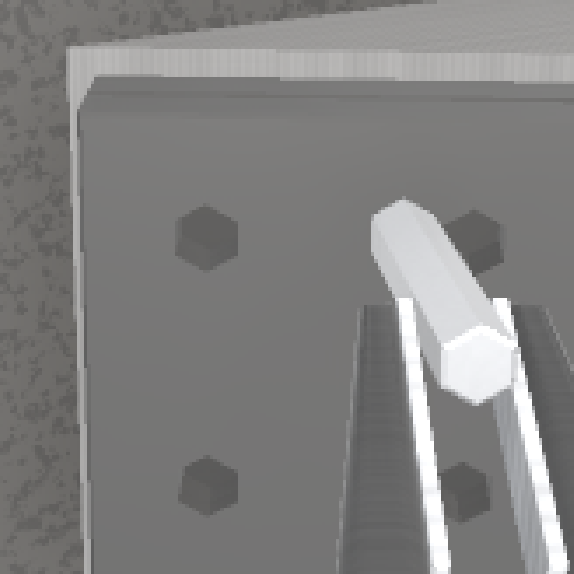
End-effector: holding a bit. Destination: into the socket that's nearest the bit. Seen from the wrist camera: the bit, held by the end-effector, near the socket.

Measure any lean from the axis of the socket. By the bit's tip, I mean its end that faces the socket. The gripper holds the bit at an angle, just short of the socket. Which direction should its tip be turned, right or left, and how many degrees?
Right, 8 degrees
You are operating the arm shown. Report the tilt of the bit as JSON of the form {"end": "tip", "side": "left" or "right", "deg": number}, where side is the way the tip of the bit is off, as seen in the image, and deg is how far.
{"end": "tip", "side": "left", "deg": 8}
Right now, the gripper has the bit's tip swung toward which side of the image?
Left
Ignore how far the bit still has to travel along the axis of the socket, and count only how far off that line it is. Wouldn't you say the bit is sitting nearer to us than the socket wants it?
Yes
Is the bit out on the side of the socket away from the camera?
No
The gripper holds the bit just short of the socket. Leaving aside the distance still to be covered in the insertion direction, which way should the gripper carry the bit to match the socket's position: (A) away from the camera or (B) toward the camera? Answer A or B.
A
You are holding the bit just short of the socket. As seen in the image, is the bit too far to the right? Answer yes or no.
No
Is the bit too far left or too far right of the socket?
left
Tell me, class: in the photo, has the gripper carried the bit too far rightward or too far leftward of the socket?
It has carried it too far leftward.
